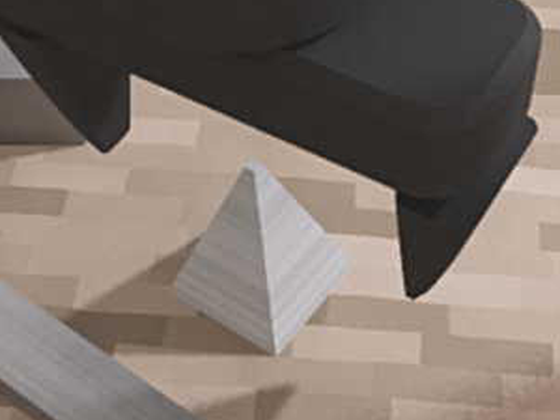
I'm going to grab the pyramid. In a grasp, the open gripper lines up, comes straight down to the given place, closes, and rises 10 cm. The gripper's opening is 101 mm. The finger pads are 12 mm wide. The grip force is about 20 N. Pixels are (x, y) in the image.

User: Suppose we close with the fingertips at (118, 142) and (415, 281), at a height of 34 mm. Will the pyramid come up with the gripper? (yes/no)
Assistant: yes
